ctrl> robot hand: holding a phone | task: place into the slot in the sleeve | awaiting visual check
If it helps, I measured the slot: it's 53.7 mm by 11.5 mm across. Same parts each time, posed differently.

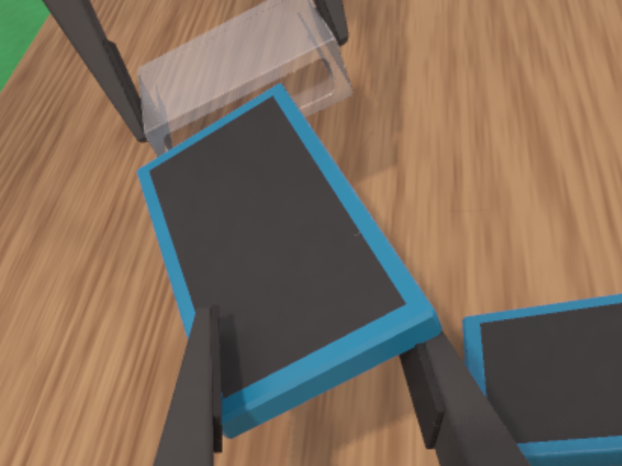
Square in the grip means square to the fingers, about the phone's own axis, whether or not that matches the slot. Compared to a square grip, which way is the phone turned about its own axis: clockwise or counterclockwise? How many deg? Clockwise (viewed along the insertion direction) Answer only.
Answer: 25.8 degrees counterclockwise
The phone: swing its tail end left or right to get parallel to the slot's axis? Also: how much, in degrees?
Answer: 5.8 degrees left
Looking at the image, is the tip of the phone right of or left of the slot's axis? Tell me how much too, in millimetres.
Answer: 12.4 mm left
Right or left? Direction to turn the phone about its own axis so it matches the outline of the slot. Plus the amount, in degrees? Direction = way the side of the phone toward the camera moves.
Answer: 3.0 degrees right
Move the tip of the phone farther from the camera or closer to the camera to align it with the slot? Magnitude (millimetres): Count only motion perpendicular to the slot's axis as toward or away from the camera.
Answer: 1.7 mm closer
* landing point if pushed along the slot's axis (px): (210, 132)
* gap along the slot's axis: 2.5 mm

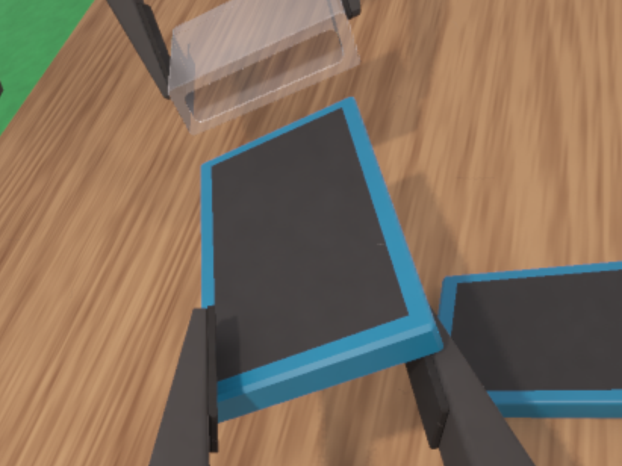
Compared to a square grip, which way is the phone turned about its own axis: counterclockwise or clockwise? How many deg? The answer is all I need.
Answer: 24.6 degrees counterclockwise
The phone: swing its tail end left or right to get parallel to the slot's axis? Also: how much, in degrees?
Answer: 1.3 degrees left
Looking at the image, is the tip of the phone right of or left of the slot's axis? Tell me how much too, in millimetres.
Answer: 3.0 mm right
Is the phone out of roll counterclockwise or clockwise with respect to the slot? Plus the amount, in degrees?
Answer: 0.9 degrees counterclockwise
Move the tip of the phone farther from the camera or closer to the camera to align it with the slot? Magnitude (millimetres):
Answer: 5.0 mm closer
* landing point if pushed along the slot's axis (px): (272, 90)
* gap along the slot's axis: 30.7 mm

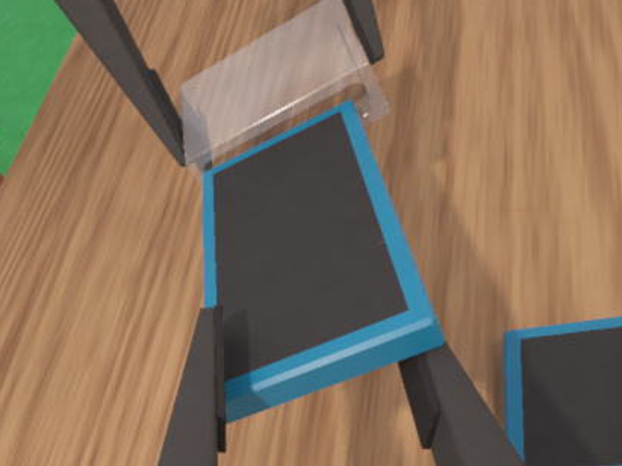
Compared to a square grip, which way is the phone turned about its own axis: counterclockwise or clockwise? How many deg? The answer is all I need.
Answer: 26.8 degrees counterclockwise
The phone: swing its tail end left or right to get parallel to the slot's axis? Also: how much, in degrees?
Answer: 1.2 degrees right
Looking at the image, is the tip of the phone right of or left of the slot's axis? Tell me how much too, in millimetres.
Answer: 2.6 mm left
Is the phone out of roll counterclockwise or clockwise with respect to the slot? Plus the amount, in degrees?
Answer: 2.1 degrees clockwise
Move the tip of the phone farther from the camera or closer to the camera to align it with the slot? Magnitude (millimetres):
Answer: 1.7 mm closer
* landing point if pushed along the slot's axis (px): (278, 145)
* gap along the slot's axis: 0.8 mm

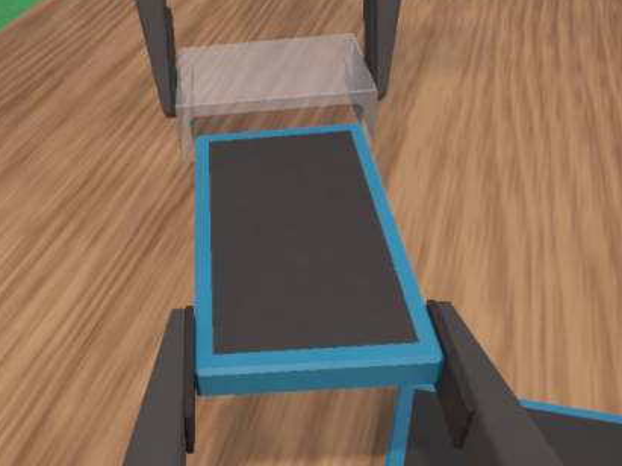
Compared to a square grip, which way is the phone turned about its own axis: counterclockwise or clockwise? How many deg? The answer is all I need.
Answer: 2.7 degrees counterclockwise
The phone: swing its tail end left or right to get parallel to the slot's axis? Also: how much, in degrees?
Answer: 0.0 degrees
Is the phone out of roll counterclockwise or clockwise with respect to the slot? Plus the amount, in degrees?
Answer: 0.0 degrees
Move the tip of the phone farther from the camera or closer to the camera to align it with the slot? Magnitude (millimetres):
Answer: 0.8 mm closer
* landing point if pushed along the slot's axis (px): (276, 130)
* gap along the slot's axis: 6.8 mm

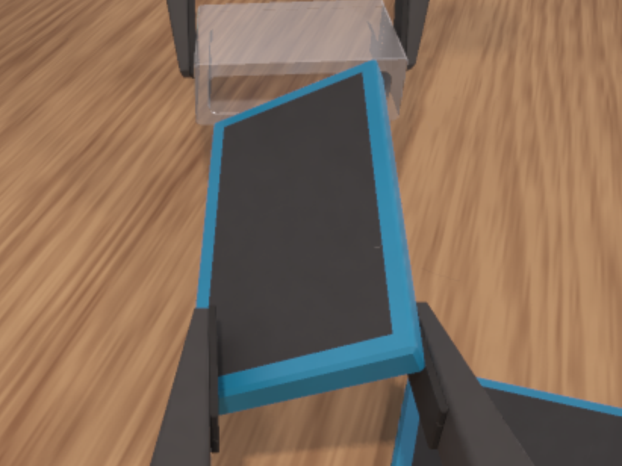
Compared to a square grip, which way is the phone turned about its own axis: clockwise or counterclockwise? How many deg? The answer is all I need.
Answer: 25.5 degrees counterclockwise
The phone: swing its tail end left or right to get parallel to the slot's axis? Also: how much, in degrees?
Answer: 4.5 degrees right
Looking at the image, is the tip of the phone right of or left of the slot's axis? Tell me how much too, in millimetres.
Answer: 1.2 mm left
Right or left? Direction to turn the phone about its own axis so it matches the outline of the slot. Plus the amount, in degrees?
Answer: 25.1 degrees right
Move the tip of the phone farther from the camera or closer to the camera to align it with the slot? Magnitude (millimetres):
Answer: 0.3 mm closer
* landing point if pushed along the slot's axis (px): (294, 95)
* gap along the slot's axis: 4.4 mm

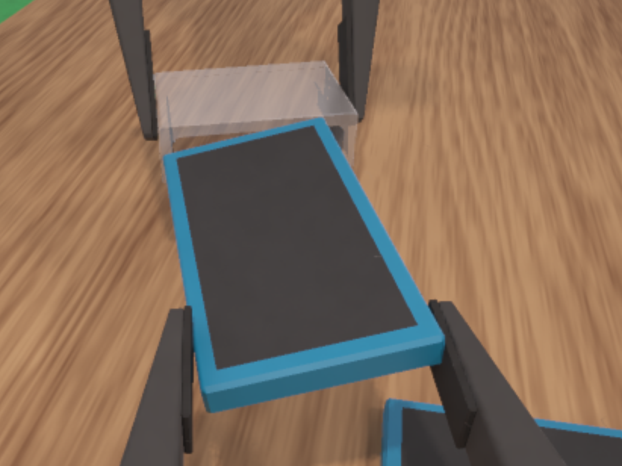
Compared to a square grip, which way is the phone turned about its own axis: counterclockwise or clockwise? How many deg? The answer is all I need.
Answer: 9.3 degrees counterclockwise
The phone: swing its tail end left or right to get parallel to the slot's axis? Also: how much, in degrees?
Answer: 1.0 degrees left
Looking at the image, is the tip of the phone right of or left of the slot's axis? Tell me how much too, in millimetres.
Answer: 3.9 mm left
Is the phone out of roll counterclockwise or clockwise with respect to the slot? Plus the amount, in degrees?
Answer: 9.4 degrees counterclockwise
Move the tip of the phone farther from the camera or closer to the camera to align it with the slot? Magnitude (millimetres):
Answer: 4.0 mm farther
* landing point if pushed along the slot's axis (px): (242, 142)
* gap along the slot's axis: 2.6 mm

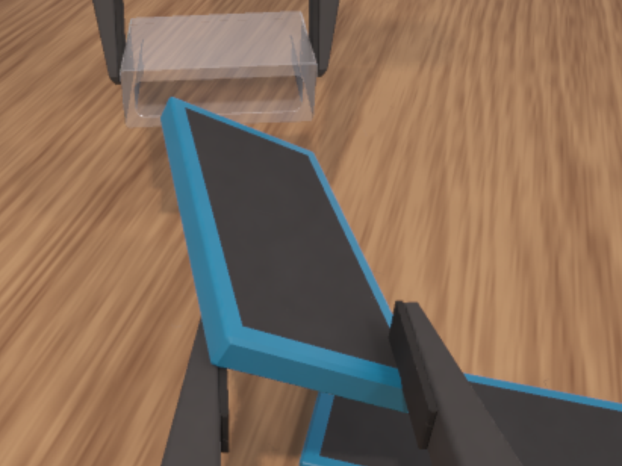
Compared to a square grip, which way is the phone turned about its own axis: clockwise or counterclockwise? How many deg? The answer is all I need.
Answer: 27.8 degrees clockwise
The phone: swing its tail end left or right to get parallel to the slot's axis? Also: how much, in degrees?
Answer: 7.6 degrees left
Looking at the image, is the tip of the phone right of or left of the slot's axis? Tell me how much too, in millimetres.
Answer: 5.7 mm right
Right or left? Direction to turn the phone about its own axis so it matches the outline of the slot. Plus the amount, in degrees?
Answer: 27.7 degrees left
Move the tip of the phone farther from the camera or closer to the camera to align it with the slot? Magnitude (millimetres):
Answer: 4.5 mm closer
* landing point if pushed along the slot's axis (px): (236, 108)
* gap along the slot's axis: 18.7 mm

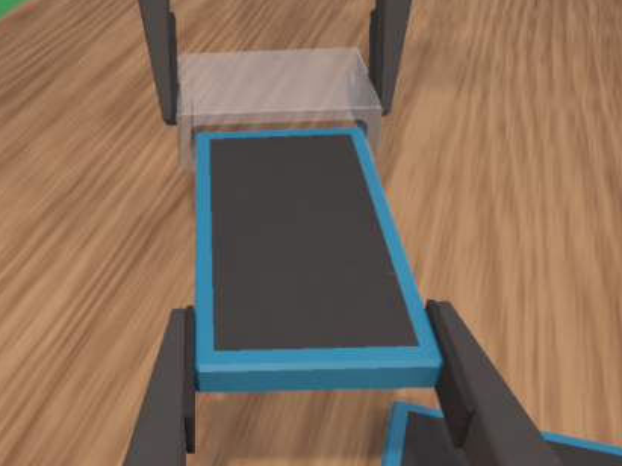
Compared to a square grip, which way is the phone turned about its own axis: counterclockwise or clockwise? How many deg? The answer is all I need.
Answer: 0.0 degrees
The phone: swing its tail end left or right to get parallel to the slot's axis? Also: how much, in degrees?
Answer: 0.0 degrees
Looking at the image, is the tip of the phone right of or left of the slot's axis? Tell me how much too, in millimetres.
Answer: 0.0 mm
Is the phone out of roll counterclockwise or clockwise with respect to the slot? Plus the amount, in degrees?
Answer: 0.0 degrees
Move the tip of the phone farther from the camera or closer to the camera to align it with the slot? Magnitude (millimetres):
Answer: 0.0 mm
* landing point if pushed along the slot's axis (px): (277, 140)
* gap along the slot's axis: 0.1 mm
